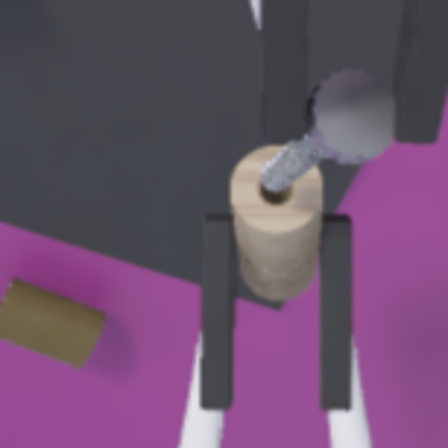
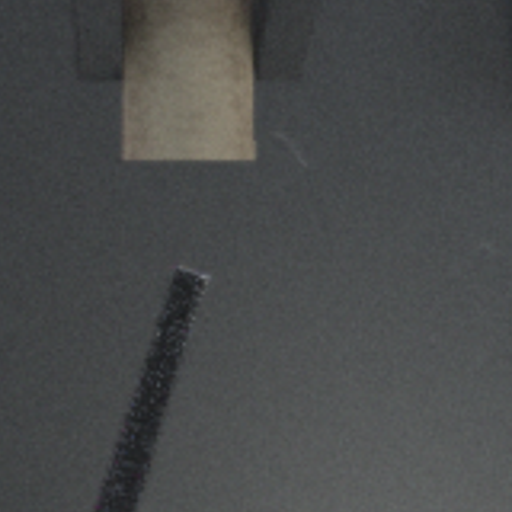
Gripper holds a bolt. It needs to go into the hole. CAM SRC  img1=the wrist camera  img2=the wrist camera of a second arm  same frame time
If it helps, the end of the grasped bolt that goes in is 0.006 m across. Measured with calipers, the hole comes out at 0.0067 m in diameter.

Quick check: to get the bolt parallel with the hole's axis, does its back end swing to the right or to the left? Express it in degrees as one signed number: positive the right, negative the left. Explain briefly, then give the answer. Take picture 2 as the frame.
Tip at [192, 270]
30 mm back along its center line: [121, 490]
If it were straight, that would be at [194, 498]
The difference has a component of 71.3 px to the left
At about 7.52 px/mm, that's 71.3 / 7.52 = 9.5 mm
Its back end leans asin(9.5 / 30) = 18° that way, so its tip points to the right
Final answer: +18
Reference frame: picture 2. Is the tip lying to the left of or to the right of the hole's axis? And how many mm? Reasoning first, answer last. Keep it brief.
Tip at [192, 270], hole at [188, 160]
Gap along the axis ≈ 15.0 mm
Pushed straight in, it lands at [191, 160]
Its miss has a component of 2.5 px to the right
Scale that way ≈ 7.11 px/mm
Offset = 2.5 / 7.11 = 0.4 mm
Final answer: right, 0.4 mm
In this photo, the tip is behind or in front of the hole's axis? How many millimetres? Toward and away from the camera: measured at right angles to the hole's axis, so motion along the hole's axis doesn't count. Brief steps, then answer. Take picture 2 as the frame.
Picture 2: tip at [192, 270], hole at [188, 160]
Picture 1: tip at [274, 176], hole at [276, 188]
Let g be the gap along the axis, d the offset away from picture 2's camera, and s the offset to the right in picture 2
s ≈ 0.4 mm
In picture 2 it looks 15.0 mm out along the axis: 1.0 g = 15.0
In picture 1 it looks 2.3 mm out along the axis: 0.37 g + 0.93 d - 0.01 s = 2.3
Solving: g = 15.0 mm, d = -3.5 mm
Final answer: in front, 3.5 mm
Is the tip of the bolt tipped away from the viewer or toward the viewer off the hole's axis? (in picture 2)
away
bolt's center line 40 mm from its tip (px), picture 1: [354, 114]
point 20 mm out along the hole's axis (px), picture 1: [275, 148]
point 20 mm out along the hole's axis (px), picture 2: [189, 304]
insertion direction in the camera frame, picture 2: [0.00, -0.99, 0.14]
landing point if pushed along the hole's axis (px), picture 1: [275, 205]
